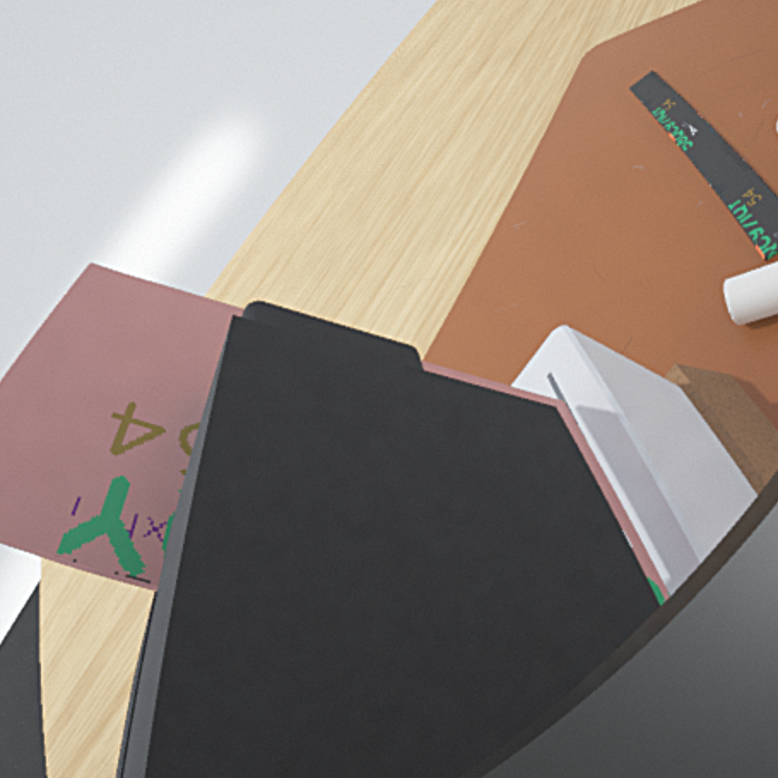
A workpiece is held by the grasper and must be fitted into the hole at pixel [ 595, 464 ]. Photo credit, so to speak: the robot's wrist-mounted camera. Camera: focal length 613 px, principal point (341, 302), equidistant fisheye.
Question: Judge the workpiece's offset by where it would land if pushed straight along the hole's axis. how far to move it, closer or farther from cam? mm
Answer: farther, 11.4 mm
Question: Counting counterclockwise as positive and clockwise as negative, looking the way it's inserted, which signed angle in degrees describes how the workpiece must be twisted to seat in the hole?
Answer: -2.1°
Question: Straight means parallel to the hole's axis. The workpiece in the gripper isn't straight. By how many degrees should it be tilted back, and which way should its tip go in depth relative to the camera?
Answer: 3.9°, tip away from the camera
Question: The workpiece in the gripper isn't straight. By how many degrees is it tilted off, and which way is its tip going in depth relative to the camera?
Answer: 3.9°, tip toward the camera
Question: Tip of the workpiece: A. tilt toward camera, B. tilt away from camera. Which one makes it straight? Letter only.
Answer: B
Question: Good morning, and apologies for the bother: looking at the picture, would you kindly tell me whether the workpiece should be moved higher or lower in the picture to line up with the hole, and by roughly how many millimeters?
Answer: Higher, by 4.5 mm
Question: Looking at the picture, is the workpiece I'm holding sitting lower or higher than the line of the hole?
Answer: lower
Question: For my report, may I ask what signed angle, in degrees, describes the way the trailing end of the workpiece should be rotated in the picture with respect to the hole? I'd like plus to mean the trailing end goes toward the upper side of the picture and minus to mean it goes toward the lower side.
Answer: +6.7°
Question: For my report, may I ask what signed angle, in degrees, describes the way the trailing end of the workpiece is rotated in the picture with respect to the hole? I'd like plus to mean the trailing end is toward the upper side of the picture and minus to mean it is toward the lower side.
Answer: -6.7°
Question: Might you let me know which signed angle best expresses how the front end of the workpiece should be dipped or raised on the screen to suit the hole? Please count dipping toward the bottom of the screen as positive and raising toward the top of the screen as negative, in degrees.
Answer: +6.7°
